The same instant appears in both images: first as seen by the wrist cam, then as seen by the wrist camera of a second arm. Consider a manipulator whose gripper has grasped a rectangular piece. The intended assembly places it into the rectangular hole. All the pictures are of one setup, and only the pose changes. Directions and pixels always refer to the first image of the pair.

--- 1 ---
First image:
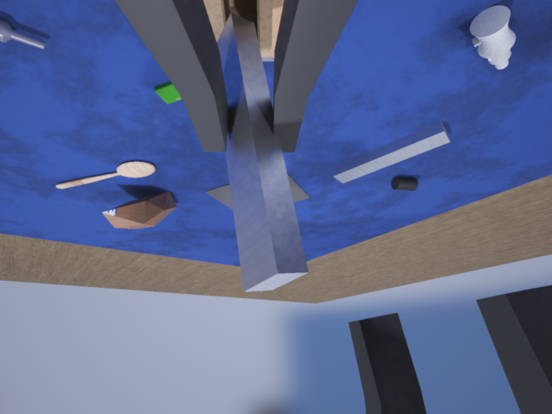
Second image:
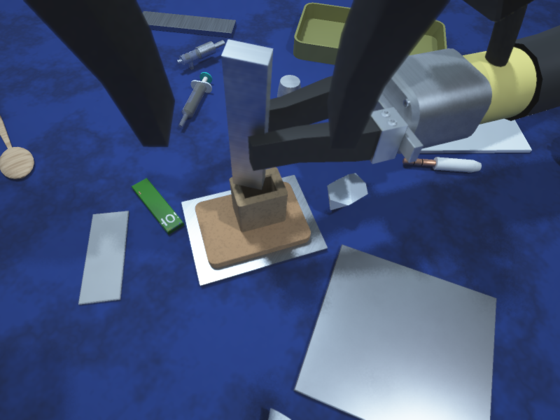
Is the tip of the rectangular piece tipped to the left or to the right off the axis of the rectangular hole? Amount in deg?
Left, 7.4°

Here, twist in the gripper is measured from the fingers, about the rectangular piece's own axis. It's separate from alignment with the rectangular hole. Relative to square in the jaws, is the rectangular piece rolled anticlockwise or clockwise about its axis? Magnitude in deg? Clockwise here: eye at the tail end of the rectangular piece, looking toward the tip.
Clockwise, 30.2°

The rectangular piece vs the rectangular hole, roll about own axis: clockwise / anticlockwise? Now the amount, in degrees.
Clockwise, 30.2°

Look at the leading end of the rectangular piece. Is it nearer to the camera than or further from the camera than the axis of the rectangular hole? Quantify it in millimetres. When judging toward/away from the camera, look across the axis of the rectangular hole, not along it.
Further, 6 mm

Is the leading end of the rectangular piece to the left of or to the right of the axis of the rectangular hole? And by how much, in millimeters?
Left, 4 mm
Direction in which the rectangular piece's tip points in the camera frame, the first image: [-0.17, -0.90, 0.41]

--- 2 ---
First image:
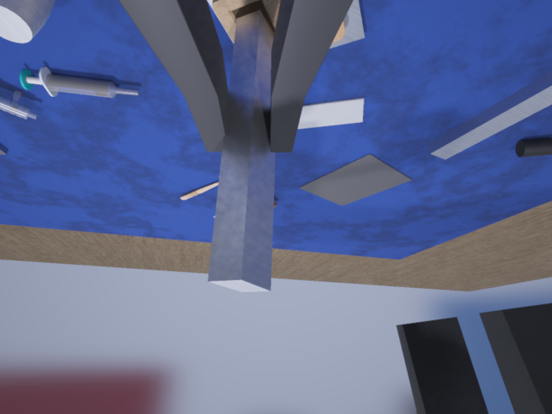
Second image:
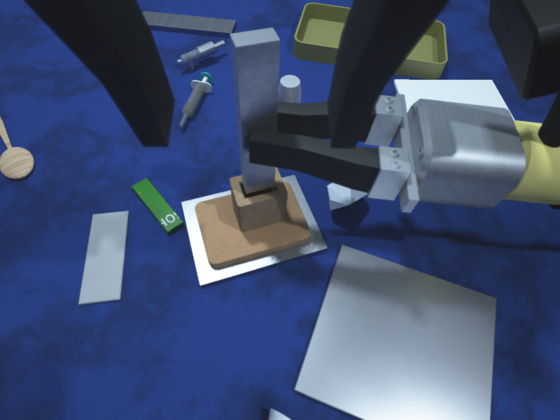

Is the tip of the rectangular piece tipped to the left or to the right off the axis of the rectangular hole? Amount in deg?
Right, 0.3°

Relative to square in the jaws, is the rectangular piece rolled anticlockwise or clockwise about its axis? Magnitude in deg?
Anticlockwise, 23.5°

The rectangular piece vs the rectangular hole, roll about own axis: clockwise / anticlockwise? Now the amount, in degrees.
0.0°

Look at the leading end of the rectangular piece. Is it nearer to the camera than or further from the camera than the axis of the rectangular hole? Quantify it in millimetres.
0 mm

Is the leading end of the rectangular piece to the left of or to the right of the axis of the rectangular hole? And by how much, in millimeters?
0 mm
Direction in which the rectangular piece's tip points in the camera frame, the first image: [0.03, -0.92, 0.39]

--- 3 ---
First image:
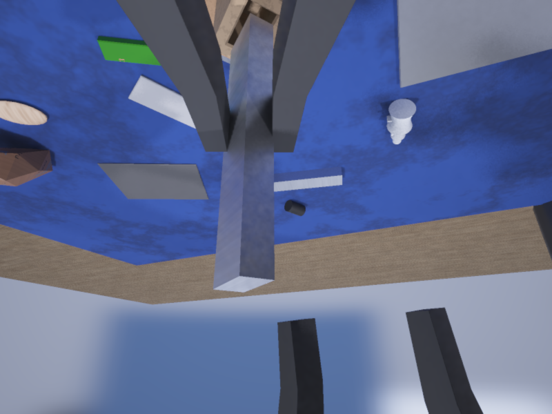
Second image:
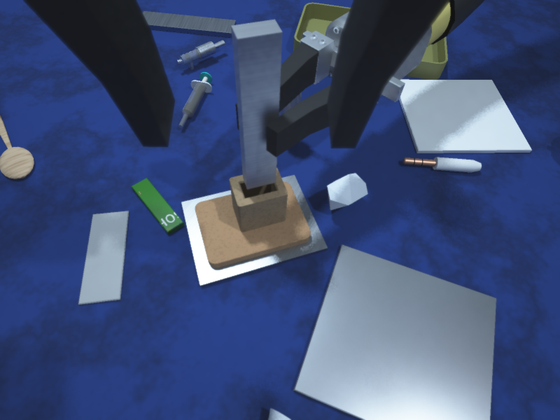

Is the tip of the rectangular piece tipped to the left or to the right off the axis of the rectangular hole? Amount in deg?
0.0°

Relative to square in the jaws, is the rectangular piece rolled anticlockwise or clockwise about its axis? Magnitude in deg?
Clockwise, 28.3°

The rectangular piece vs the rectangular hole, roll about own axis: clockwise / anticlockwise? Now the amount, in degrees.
0.0°

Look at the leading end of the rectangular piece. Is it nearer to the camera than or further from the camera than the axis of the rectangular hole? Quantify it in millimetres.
Nearer, 1 mm

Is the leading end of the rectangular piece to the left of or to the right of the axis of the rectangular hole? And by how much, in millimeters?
0 mm
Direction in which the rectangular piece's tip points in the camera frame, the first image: [-0.01, -0.90, 0.43]

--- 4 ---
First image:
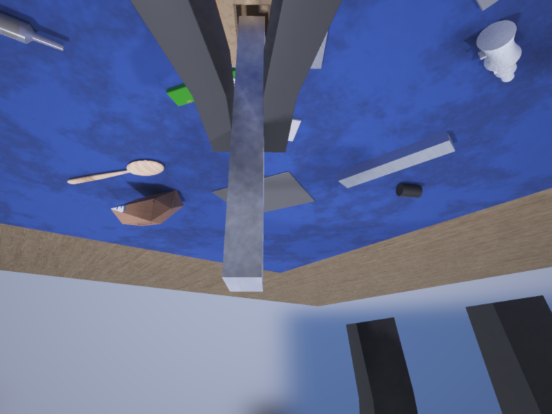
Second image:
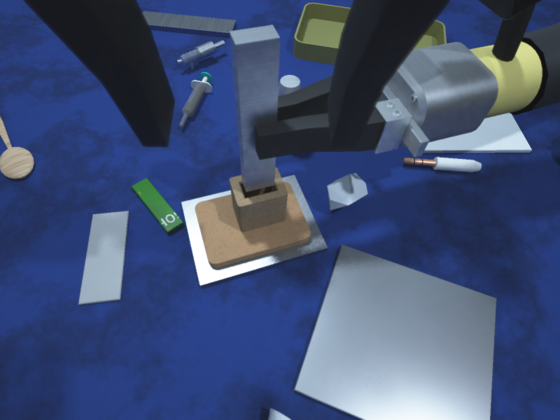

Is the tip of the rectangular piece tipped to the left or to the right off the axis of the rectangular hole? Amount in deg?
0.0°

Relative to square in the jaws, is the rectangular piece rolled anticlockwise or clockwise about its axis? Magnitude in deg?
0.0°

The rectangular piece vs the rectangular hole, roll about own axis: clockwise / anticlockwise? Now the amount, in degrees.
0.0°

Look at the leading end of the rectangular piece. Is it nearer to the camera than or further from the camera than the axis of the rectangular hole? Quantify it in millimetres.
0 mm

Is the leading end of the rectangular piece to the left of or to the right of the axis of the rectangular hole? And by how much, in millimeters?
0 mm
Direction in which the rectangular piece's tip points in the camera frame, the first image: [-0.01, -0.91, 0.43]
